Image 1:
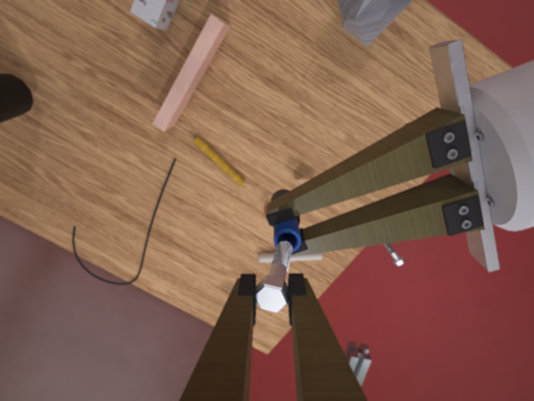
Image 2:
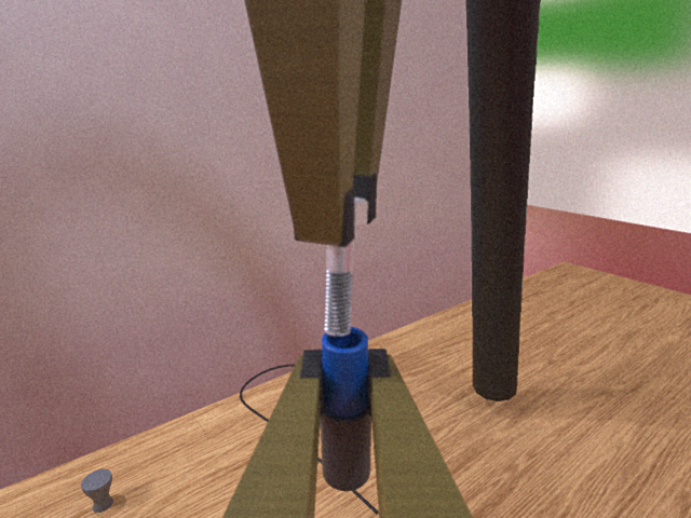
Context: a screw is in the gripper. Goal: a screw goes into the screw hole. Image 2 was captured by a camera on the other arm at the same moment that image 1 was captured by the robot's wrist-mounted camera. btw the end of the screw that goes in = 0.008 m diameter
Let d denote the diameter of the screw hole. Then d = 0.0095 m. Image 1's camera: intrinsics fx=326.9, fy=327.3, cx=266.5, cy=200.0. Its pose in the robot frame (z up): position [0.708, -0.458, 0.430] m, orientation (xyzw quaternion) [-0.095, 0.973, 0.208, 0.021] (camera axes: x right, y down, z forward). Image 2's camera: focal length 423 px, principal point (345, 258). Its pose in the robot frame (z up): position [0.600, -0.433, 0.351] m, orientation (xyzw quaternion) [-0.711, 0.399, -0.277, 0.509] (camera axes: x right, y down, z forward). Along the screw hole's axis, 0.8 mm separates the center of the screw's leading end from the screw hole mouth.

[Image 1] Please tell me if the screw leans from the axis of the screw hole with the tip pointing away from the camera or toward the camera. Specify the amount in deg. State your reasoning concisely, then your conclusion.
Tip at (284, 247)
30 mm back along its center line: (274, 284)
If it were straight, that would be at (287, 283)
The difference has a component of 0.3 px away from the camera
At about 1.99 px/mm, that's 0.3 / 1.99 = 0.2 mm
Its tail end leans asin(0.2 / 30) = 0° that way
So: 0°
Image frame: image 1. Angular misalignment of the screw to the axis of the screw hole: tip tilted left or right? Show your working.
Tip at (284, 247)
30 mm back along its center line: (274, 284)
If it were straight, that would be at (287, 283)
The difference has a component of 13.0 px left
At about 2.38 px/mm, that's 13.0 / 2.38 = 5.5 mm
Its tail end leans asin(5.5 / 30) = 11° that way, so its tip points right
So: Right
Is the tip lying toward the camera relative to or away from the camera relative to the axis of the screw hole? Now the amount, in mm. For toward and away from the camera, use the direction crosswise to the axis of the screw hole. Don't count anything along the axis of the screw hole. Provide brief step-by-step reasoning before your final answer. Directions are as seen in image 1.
Image 1: tip at (284, 247), screw hole at (287, 241)
Image 2: tip at (337, 331), screw hole at (345, 337)
Let g be the gap along the axis, d the offset away from image 1's camera, and s the offset to the right in image 1
s ≈ -1.6 mm
In image 1 it looks 2.8 mm out along the axis: 0.49 g + 0.87 d + 0.01 s = 2.8
In image 2 it looks 2.0 mm out along the axis: 0.83 g + 0.16 d - 0.54 s = 2.0
Solving: g = 0.8 mm, d = 2.8 mm
So: 2.8 mm away
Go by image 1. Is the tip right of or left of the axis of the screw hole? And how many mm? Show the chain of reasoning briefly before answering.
Tip at (284, 247), screw hole at (287, 241)
Gap along the axis ≈ 0.8 mm
Pushed straight in, it lands at (284, 246)
Its miss has a component of 3.2 px left
Scale that way ≈ 1.98 px/mm
Offset = 3.2 / 1.98 = 1.6 mm
So: 1.6 mm left
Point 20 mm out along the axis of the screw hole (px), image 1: (289, 263)
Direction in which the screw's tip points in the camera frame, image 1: [0.19, -0.39, 0.90]
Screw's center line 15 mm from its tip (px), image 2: (339, 283)
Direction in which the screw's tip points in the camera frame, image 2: [-0.04, 0.97, 0.23]
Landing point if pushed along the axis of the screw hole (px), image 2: (337, 333)
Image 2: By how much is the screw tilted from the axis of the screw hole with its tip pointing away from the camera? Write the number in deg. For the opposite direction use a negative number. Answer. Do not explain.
-10
